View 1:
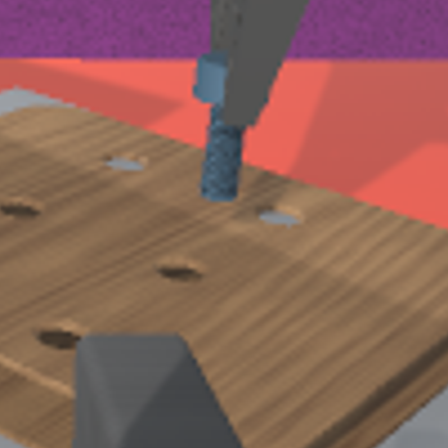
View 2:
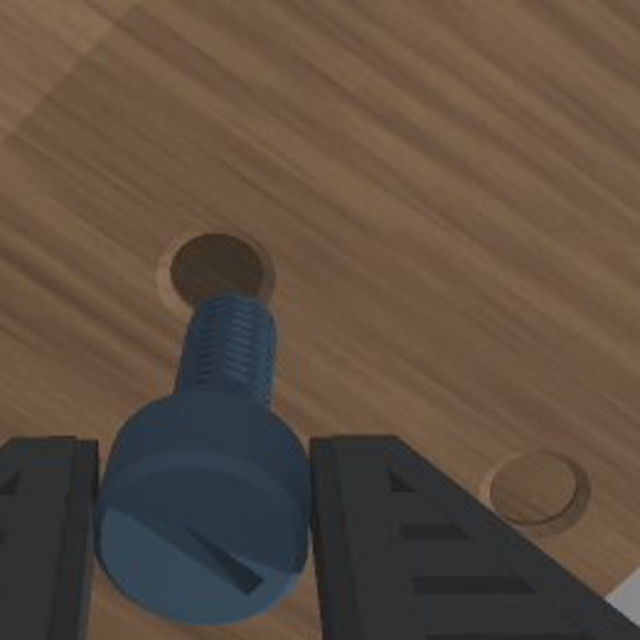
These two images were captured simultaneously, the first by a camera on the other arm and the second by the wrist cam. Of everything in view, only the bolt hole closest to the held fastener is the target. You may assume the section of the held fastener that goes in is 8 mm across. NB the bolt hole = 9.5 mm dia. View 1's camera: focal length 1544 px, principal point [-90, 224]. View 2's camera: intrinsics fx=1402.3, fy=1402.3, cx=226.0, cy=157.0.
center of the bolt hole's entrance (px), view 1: [181, 268]
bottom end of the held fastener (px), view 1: [217, 196]
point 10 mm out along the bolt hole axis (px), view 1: [187, 226]
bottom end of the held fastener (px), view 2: [233, 328]
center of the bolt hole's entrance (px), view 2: [216, 278]
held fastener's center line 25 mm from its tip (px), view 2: [203, 511]
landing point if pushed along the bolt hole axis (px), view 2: [235, 235]
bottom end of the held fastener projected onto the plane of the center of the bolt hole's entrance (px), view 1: [205, 274]

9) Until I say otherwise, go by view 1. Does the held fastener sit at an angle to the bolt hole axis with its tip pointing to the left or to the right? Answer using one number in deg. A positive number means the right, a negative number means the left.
1

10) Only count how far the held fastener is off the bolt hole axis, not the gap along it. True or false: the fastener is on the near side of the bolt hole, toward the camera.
True

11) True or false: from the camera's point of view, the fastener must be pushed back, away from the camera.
True

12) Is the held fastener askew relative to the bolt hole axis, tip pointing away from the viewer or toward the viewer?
toward

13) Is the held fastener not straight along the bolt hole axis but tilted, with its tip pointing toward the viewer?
yes

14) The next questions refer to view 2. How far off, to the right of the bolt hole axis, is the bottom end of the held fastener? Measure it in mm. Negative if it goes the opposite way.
2
